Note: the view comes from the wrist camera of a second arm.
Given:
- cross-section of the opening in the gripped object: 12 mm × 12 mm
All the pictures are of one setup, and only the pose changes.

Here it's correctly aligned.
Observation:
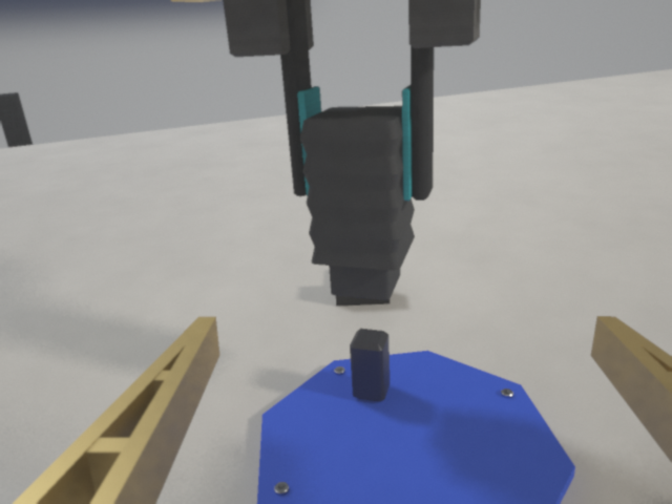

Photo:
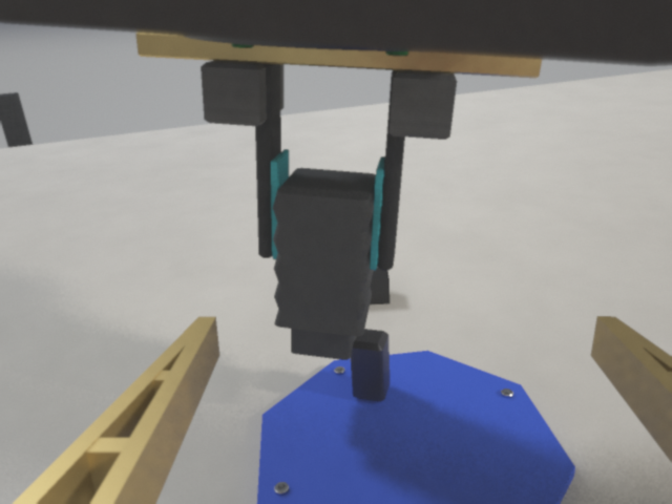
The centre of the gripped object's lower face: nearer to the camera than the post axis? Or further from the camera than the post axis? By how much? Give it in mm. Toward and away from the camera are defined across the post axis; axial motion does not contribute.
nearer, 3.1 mm

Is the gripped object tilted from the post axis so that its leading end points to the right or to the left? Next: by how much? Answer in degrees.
left, 6 degrees

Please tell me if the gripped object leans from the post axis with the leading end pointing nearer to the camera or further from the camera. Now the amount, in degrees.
further, 2 degrees

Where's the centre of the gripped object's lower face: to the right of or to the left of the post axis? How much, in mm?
left, 14.4 mm

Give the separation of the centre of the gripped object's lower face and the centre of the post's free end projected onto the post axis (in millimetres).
1.1 mm

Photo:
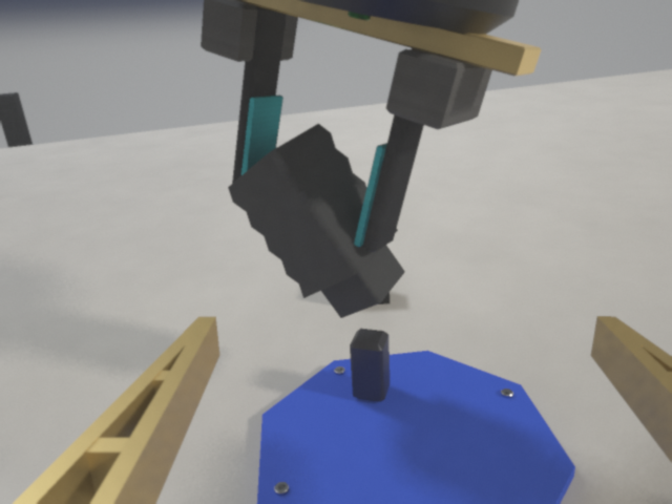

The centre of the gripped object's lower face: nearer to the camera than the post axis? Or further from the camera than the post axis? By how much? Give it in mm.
nearer, 1.4 mm

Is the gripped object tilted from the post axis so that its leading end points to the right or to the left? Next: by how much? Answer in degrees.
right, 32 degrees

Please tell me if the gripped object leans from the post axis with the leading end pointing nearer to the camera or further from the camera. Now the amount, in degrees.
nearer, 11 degrees

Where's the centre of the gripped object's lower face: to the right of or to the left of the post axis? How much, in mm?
right, 1.9 mm

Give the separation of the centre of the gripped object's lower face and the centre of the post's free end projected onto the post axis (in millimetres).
15.6 mm

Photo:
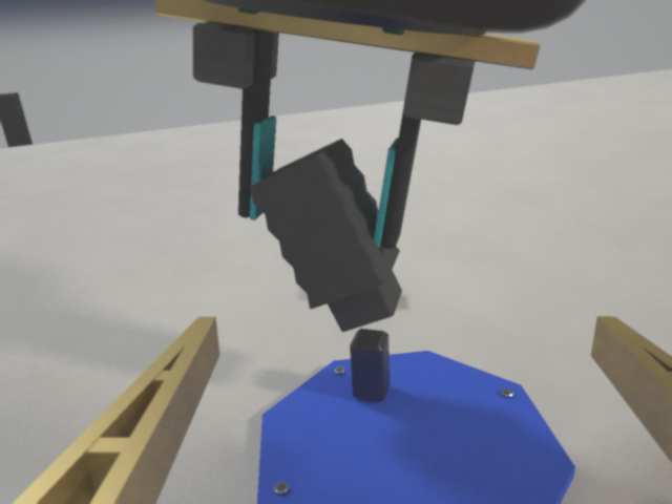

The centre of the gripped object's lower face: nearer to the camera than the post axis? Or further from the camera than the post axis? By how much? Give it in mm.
nearer, 0.3 mm

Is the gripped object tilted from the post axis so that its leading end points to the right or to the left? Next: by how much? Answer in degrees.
right, 23 degrees

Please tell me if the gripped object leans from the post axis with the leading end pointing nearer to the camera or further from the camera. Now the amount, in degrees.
nearer, 7 degrees

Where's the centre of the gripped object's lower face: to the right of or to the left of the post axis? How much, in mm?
right, 1.6 mm

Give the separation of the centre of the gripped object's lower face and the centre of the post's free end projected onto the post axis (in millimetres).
9.3 mm

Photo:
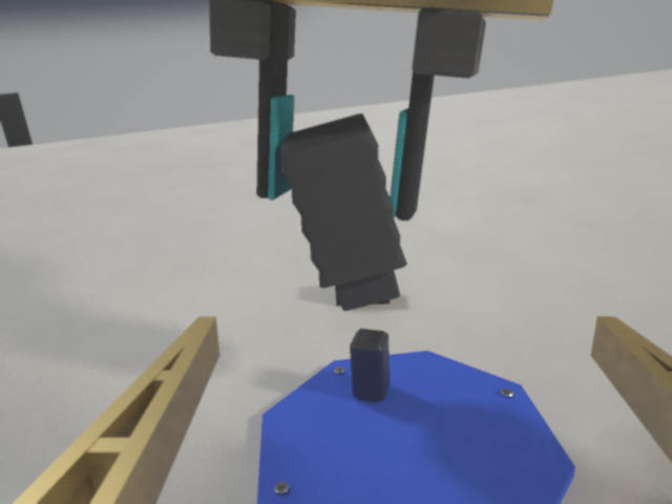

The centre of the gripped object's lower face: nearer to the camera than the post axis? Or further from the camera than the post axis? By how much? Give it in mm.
further, 3.0 mm

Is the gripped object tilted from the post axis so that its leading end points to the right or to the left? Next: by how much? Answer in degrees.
right, 11 degrees

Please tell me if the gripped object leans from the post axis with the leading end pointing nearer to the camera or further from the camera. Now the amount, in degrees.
further, 3 degrees

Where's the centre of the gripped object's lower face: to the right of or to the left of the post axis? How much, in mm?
right, 0.6 mm

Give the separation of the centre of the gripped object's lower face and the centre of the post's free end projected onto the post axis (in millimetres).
15.0 mm
